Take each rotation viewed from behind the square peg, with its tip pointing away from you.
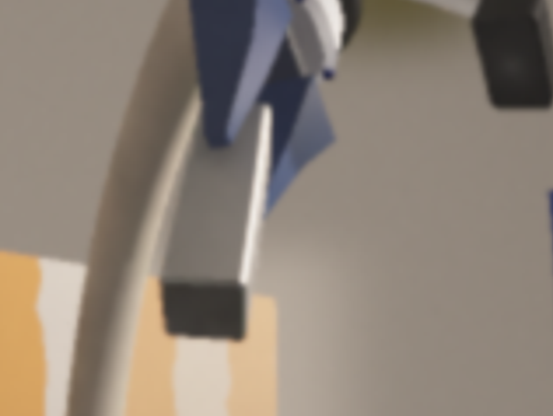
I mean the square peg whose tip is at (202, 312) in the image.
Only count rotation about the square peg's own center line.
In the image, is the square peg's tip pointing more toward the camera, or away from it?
Toward
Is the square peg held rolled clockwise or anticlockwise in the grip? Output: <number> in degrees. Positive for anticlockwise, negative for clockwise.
17.2
